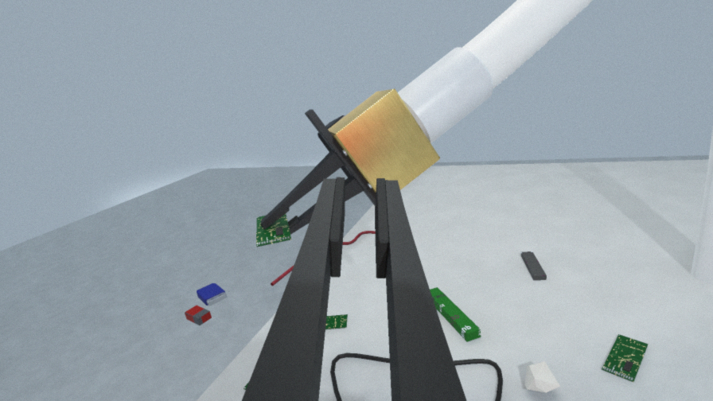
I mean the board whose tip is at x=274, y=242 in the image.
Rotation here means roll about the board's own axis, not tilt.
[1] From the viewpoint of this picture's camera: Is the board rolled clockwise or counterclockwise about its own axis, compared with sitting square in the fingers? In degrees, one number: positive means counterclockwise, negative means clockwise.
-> -28

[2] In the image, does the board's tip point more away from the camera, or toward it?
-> toward

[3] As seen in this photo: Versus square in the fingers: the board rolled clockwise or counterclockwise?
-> clockwise

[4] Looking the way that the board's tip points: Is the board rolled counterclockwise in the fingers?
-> yes

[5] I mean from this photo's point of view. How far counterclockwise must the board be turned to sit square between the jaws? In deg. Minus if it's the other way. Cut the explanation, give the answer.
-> 28
